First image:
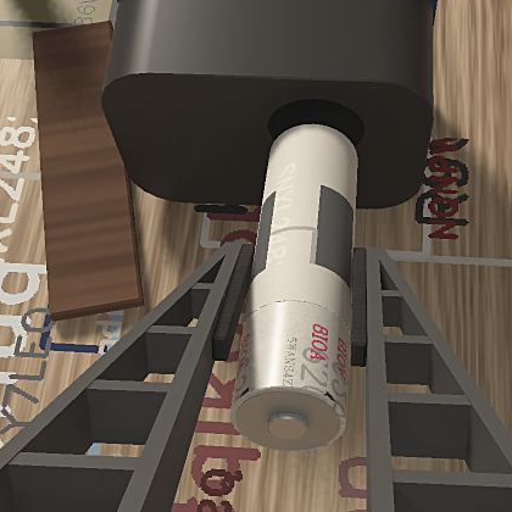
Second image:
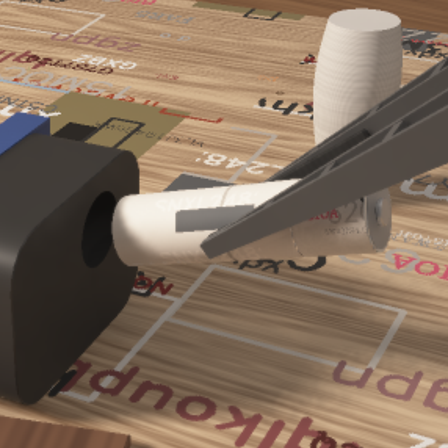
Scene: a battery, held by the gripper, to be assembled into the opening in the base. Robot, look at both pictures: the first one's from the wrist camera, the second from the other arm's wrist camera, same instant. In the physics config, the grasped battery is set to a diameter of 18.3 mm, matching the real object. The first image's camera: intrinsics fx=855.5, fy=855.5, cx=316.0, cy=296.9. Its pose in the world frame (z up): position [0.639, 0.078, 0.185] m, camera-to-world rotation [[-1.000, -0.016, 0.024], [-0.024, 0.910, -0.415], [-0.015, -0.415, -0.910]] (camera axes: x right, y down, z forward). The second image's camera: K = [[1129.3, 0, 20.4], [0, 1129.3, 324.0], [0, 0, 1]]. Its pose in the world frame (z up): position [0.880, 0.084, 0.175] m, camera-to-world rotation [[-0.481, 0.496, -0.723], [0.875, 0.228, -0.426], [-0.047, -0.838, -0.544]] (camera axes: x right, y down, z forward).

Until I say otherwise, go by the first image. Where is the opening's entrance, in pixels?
(316, 129)

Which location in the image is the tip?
(313, 158)

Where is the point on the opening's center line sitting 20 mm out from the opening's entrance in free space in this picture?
(311, 210)

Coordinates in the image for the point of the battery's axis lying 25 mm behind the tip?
(305, 243)

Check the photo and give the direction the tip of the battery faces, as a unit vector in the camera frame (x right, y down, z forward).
[0.06, -0.74, 0.67]

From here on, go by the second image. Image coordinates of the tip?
(129, 231)

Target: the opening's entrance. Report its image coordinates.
(99, 229)

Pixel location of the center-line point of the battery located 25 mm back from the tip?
(217, 224)

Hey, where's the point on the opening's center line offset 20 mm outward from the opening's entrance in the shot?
(170, 245)

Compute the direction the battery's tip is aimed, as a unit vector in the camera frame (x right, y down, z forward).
[-0.81, 0.02, 0.59]

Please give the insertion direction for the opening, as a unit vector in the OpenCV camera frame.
[-0.86, -0.24, 0.44]

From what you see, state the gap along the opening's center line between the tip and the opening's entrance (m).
0.009

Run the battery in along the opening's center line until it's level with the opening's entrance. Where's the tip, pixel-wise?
(99, 224)

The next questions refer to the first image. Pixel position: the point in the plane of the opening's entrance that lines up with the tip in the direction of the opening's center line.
(315, 124)

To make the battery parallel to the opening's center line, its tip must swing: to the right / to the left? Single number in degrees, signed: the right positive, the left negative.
-1

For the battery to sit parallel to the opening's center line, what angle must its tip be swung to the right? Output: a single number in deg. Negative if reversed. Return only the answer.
-1

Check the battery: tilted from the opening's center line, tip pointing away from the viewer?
Yes

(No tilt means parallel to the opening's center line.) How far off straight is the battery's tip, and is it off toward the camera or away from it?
17°, away from the camera

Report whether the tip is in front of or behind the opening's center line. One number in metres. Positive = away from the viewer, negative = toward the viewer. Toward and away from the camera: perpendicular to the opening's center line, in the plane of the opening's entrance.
-0.002

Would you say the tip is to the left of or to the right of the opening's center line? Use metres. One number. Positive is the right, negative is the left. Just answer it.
0.000
